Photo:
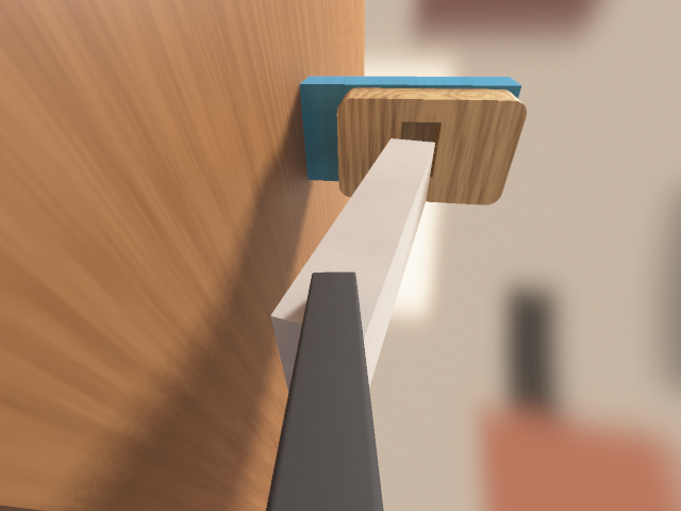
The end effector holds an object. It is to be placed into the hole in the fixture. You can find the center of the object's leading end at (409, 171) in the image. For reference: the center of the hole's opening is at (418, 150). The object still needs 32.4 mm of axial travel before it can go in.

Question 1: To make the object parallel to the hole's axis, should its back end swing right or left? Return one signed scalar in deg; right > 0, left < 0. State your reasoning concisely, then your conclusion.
Tip at (409, 171)
50 mm back along its center line: (386, 222)
If it were straight, that would be at (409, 224)
The difference has a component of 23.2 px left
At about 2.59 px/mm, that's 23.2 / 2.59 = 9.0 mm
Its back end leans asin(9.0 / 50) = 10° that way, so its tip points right
Answer: +10
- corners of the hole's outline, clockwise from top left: (401, 121), (441, 122), (432, 177), (397, 175)
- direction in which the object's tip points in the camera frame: [0.34, -0.59, 0.73]
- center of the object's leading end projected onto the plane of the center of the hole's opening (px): (408, 148)
